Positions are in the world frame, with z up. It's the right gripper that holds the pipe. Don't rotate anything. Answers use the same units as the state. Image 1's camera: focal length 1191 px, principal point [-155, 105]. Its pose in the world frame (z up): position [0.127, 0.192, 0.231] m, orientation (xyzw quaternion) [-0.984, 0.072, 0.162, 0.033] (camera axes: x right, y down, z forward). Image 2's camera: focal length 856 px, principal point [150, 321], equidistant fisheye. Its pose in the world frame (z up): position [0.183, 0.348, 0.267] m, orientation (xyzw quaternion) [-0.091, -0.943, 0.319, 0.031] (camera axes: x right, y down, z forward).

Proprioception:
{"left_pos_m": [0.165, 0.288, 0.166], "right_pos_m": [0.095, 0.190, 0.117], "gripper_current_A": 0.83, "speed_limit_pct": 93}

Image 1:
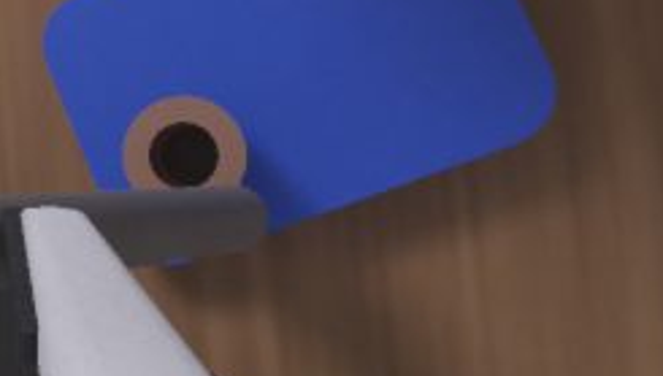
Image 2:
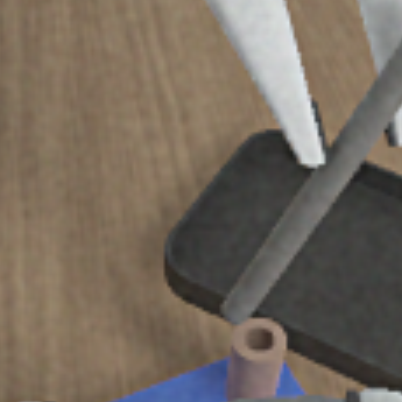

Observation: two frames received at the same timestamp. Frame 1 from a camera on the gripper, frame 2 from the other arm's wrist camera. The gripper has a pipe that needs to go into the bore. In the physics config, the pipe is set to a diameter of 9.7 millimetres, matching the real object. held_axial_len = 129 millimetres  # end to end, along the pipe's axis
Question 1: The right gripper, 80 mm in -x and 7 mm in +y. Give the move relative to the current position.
[-0.080, 0.007, 0.000]
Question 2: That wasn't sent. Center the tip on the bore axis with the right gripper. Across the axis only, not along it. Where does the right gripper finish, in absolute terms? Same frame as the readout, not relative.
[0.089, 0.200, 0.117]
